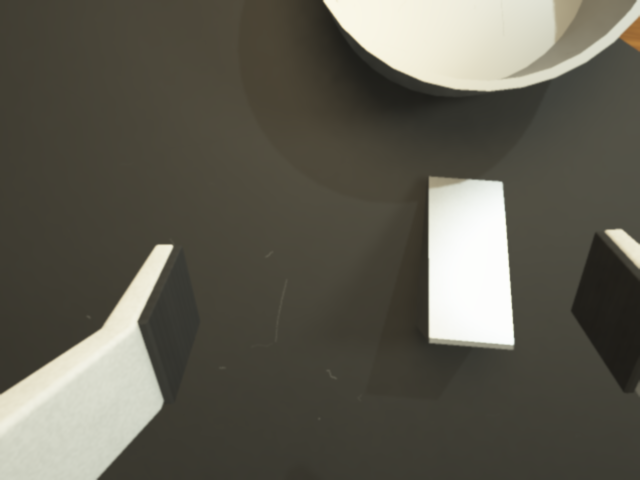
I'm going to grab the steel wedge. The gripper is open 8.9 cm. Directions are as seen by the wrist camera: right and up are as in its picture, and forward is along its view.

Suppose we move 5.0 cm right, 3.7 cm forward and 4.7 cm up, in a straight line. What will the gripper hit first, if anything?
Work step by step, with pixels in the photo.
Path of the gripper's tip: [384, 278] to [530, 116]
Height above the table: 10.4 cm to 6.4 cm
Nothing is in the way.
Answer: Nothing

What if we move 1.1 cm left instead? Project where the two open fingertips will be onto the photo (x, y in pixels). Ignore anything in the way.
[144, 284] and [531, 272]

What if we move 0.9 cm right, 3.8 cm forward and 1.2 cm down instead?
[253, 313] and [543, 304]

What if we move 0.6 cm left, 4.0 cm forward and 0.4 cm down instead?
[208, 286] and [493, 277]

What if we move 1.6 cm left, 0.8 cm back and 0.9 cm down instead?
[107, 329] and [524, 317]
